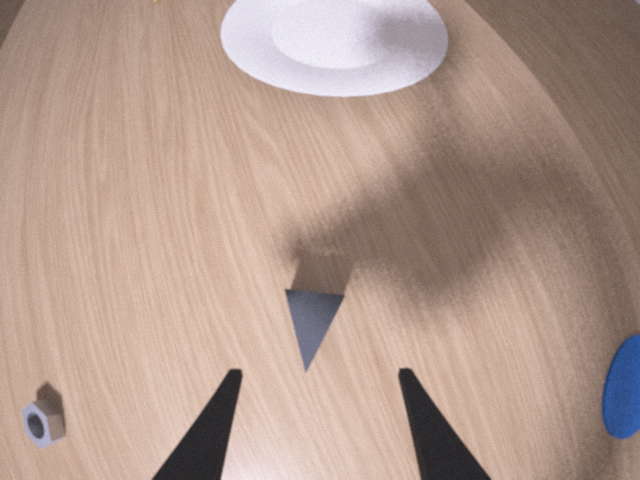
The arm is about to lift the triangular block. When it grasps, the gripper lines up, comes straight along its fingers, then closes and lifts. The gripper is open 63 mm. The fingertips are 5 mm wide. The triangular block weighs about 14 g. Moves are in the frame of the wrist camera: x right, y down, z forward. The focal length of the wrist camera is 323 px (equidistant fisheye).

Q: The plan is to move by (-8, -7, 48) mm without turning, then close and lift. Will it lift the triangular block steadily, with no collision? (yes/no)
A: yes
